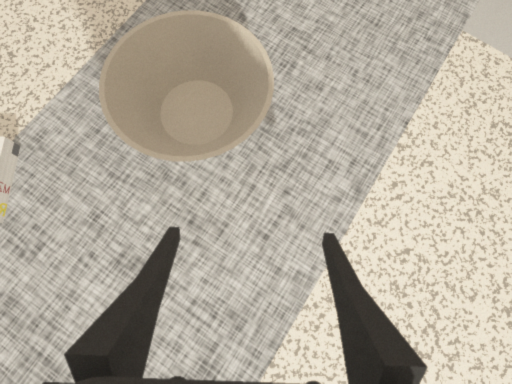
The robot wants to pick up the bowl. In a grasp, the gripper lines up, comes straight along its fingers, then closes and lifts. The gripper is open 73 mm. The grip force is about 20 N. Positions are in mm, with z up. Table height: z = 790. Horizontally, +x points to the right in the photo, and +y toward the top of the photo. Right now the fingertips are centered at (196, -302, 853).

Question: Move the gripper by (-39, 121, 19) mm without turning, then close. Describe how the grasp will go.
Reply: The fingers miss it, and close on air.
